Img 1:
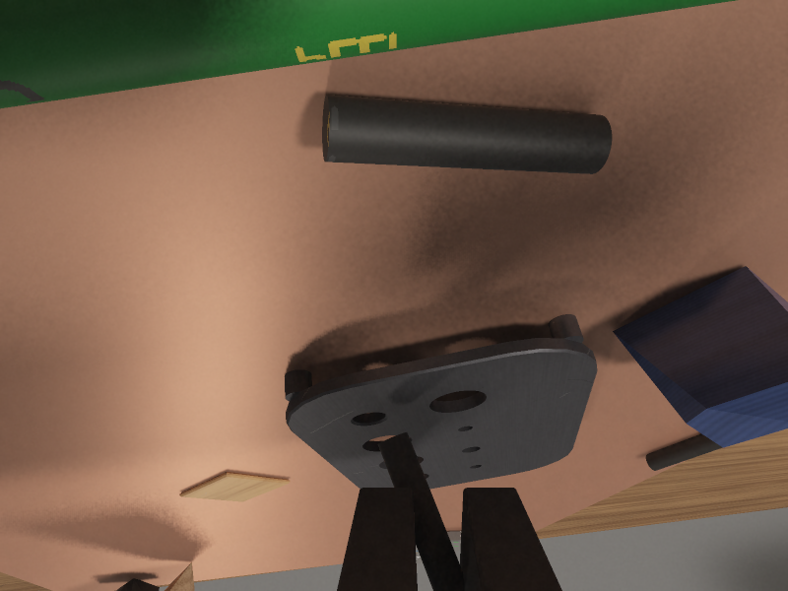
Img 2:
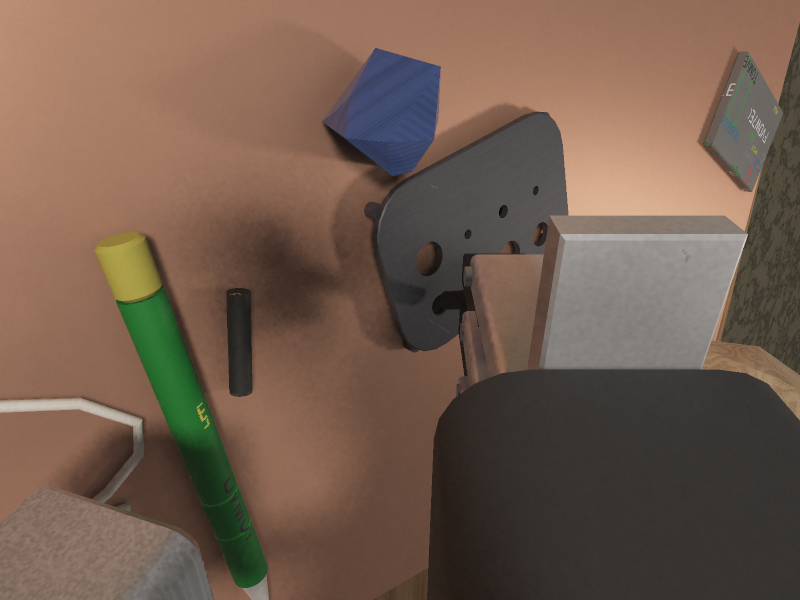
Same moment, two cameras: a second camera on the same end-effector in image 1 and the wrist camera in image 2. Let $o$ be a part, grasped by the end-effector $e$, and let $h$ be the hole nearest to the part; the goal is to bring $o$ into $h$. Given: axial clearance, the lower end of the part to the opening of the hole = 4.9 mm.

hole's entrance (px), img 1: [369, 419]
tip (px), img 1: [392, 438]
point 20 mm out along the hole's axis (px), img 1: [381, 527]
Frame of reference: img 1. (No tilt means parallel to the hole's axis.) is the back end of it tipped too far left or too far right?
right
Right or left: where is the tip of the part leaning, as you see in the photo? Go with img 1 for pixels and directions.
left
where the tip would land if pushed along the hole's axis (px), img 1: [389, 413]
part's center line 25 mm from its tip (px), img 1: [445, 574]
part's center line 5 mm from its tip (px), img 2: [458, 299]
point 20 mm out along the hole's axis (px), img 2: [485, 323]
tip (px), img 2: [445, 300]
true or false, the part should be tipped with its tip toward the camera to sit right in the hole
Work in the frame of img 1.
false
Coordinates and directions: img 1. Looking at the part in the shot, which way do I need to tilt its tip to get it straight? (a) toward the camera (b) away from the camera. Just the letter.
b
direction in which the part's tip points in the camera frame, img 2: [-0.74, 0.03, 0.67]
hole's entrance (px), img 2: [440, 305]
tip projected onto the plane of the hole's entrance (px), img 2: [435, 296]
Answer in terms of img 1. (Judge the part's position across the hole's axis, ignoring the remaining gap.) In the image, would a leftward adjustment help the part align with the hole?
Yes
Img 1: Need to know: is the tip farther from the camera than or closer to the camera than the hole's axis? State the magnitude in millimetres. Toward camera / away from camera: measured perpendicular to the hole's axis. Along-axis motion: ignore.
closer, 1.8 mm
